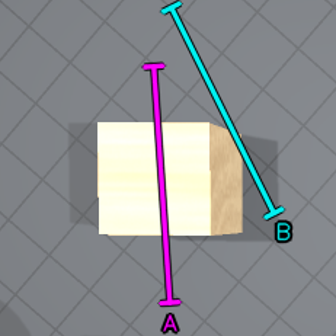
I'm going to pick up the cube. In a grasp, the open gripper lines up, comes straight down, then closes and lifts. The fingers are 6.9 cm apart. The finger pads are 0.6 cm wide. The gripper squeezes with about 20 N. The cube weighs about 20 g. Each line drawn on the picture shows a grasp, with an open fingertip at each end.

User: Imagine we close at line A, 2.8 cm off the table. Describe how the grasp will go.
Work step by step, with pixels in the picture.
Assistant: Open fingertips: (153, 66) and (169, 302)
Way in: clear.
The fingers overlap it by 0.4 cm from their tips.
Width at the pads: 3.1 cm
Once gripped, the pads press on it head-on.
Weight: about 20 g
Center of mass: (175, 181), 0.0 cm horizontally from the middle of where it's gripped
The pads can hold that.
Answer: It's held firmly, and lifts cleanly.
